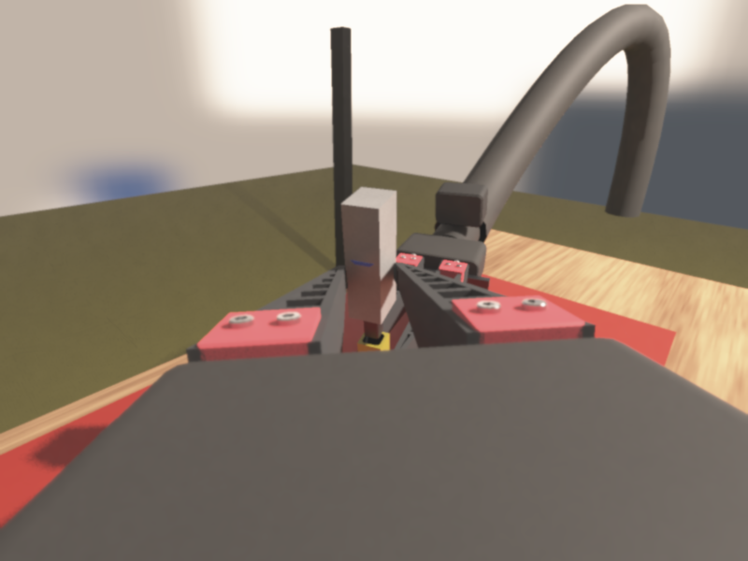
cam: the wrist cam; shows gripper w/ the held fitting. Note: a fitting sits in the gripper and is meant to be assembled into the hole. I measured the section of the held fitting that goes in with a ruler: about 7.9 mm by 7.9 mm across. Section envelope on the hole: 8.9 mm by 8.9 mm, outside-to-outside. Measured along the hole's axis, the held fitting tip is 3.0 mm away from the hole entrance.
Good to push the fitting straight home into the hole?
Yes. It's lined up and straight, so push it straight in.
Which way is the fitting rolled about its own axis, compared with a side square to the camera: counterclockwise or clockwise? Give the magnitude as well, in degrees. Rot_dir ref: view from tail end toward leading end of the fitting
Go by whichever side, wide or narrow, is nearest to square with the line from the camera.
22.5° clockwise
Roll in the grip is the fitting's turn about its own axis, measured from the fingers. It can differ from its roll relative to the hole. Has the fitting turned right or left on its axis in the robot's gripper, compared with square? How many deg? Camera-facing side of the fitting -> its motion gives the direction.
24.6° left
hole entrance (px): (373, 338)
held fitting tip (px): (373, 332)
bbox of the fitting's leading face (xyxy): [363, 326, 383, 339]
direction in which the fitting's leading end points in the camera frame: [0.02, 0.85, 0.53]
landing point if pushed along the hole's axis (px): (373, 337)
